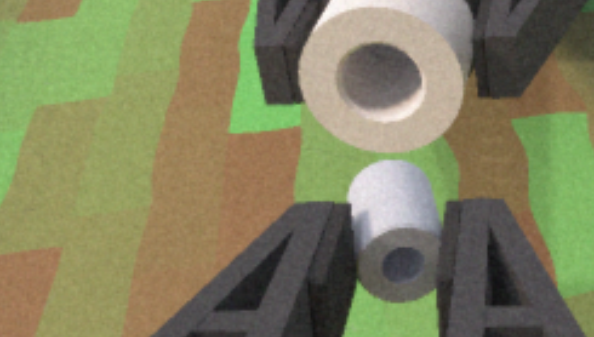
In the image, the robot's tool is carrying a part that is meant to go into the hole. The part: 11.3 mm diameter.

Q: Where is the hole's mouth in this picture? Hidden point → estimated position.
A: [380, 82]
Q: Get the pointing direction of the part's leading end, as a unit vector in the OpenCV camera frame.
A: [-0.18, -0.37, 0.91]
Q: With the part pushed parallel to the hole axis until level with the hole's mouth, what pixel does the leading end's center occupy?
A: [423, 91]
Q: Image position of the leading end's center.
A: [390, 196]
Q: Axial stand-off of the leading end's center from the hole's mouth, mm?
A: 28.8 mm
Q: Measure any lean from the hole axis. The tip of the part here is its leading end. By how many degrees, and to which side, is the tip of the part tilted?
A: 14° to the left
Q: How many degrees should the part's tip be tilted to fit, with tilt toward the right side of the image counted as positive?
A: 14°
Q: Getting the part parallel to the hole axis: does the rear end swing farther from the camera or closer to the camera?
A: Farther
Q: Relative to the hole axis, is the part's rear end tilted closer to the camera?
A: Yes
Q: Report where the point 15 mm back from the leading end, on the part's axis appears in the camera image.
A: [402, 261]
